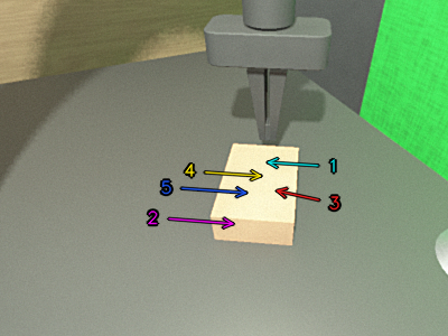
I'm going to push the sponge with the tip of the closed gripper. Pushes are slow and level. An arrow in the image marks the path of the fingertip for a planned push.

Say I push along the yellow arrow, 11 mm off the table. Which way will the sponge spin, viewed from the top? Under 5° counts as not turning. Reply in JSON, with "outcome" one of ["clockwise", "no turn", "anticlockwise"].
{"outcome": "clockwise"}
